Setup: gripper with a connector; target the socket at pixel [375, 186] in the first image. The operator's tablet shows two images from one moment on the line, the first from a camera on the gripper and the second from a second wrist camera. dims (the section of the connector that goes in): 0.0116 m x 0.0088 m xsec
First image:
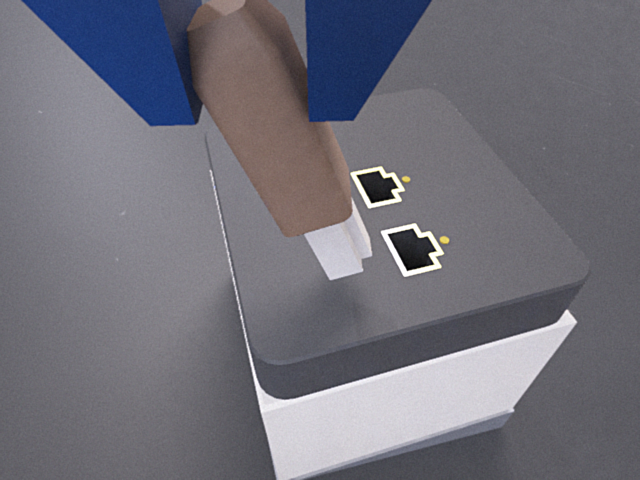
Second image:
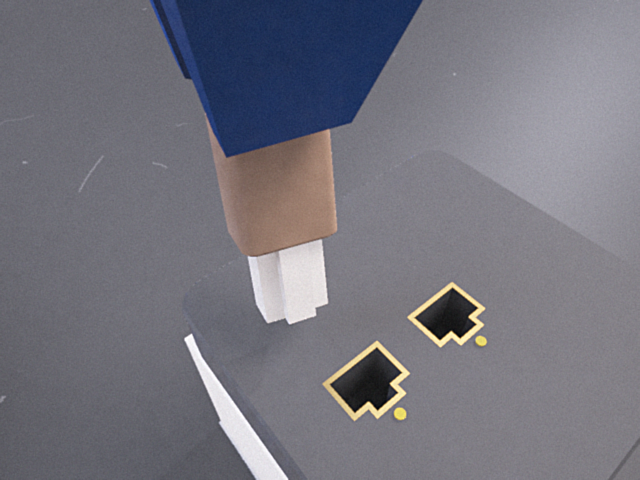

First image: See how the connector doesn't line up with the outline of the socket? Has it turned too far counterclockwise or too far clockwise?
clockwise

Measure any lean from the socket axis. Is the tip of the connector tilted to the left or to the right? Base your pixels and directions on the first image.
The tip is tilted to the right.

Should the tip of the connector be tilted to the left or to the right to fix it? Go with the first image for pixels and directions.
The tip should be tilted to the left.

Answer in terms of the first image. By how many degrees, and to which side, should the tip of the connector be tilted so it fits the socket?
21° to the left

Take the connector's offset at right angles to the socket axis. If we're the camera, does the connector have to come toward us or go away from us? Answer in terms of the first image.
away from us

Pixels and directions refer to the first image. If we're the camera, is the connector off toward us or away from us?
toward us

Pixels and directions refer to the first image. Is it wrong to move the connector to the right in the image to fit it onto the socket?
No
